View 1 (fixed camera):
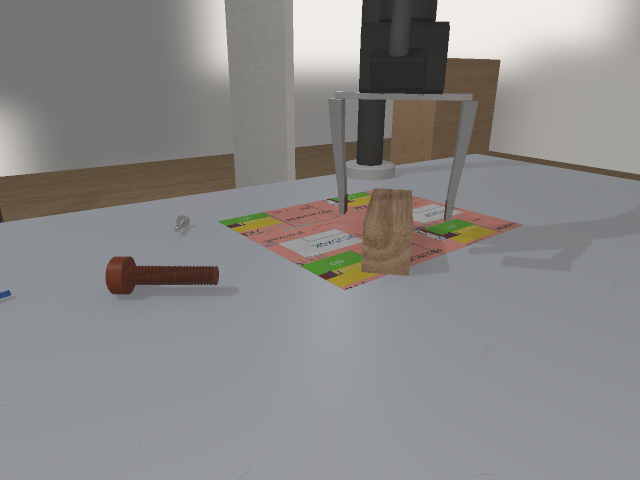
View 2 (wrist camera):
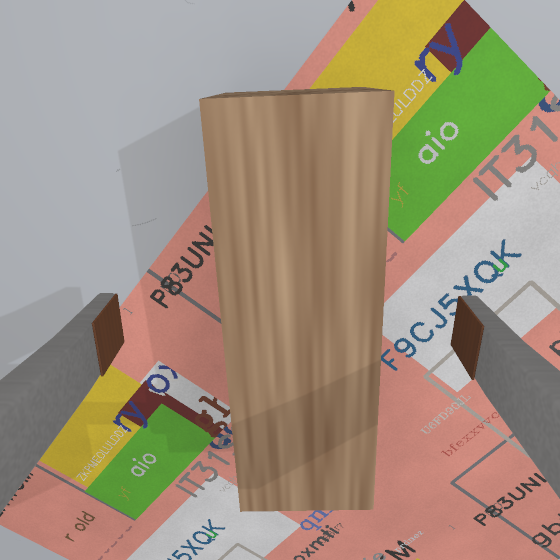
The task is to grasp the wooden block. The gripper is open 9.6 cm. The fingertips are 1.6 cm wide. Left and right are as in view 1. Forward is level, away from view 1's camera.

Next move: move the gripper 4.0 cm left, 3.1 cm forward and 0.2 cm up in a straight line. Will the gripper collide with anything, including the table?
Yes
